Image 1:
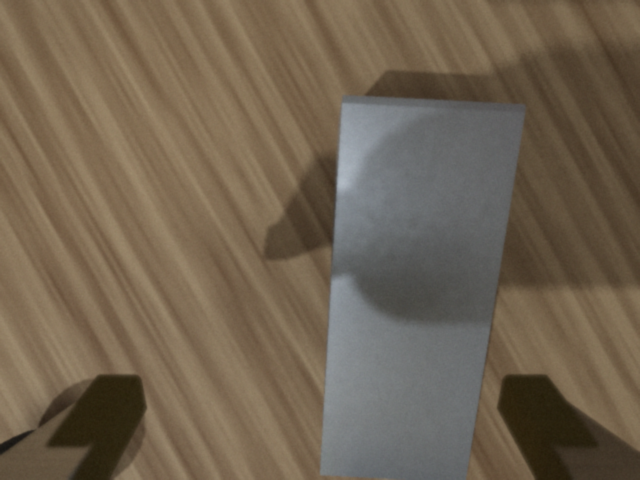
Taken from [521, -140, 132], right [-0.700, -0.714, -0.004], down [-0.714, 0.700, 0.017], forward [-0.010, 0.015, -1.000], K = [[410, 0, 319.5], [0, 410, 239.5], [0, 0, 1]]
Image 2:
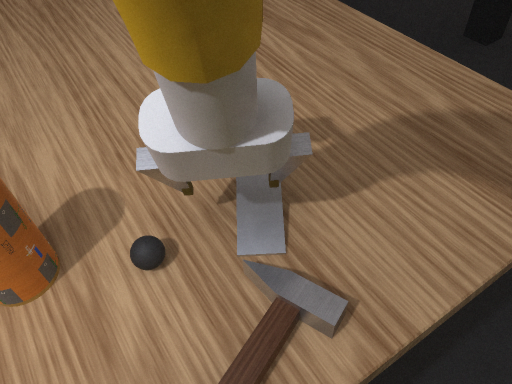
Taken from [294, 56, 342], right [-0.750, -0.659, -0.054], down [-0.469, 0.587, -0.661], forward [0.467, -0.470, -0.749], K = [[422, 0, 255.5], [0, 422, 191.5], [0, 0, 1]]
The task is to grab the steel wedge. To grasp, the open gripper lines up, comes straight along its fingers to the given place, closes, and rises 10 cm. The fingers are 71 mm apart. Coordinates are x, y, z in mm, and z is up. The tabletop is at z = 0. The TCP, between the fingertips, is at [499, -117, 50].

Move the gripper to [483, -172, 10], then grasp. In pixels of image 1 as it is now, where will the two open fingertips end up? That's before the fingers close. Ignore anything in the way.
[370, 247] and [610, 247]

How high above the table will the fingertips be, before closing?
10 mm

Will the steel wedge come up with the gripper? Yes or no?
No

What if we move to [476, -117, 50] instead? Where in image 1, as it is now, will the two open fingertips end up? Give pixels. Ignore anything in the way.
[222, 470] and [575, 470]

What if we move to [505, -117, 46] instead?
[131, 362] and [468, 362]

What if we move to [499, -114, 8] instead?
[196, 346] and [431, 346]

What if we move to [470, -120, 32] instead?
[265, 436] and [553, 437]

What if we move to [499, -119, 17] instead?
[199, 342] and [451, 342]
